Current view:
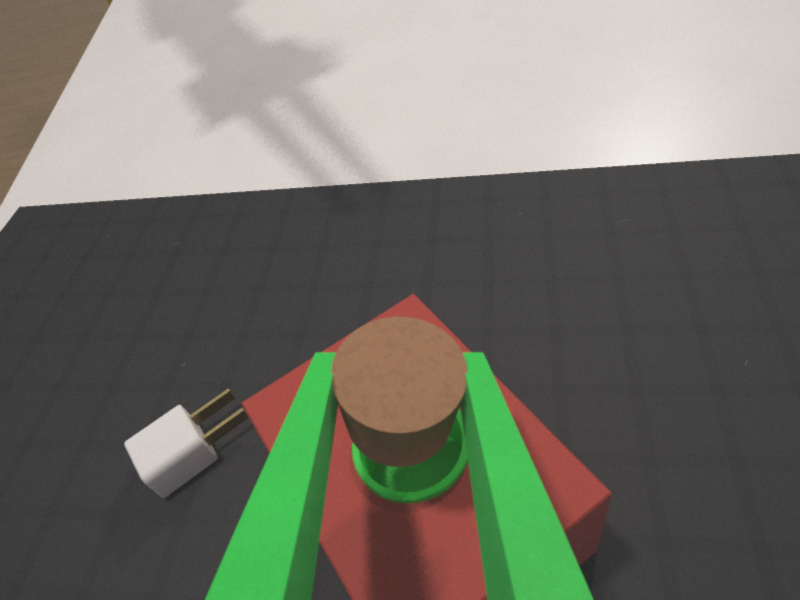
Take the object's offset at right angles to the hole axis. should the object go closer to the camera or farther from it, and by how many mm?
farther from the camera, 2.5 mm

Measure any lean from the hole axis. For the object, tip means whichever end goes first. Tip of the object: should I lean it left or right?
Right.

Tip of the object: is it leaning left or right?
Left.

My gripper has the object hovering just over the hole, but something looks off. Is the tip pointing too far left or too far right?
Too far left.

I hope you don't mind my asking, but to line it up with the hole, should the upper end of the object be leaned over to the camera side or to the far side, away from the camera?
Far side

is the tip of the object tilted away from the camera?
yes

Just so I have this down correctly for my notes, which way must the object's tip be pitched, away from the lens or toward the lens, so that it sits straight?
Toward
